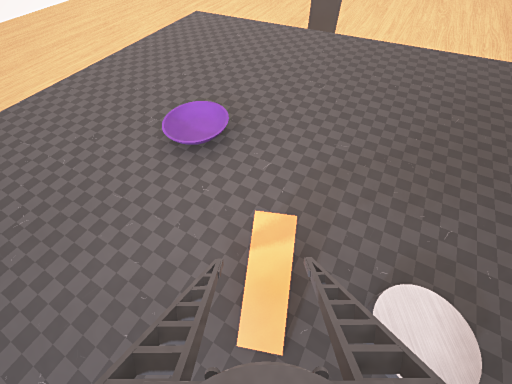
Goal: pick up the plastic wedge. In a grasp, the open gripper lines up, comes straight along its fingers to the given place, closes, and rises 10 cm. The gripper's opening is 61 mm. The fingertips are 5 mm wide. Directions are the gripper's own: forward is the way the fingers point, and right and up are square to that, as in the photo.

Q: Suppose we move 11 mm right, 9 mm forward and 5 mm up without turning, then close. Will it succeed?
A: No.

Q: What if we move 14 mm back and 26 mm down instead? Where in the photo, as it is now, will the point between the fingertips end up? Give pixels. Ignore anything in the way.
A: (264, 302)
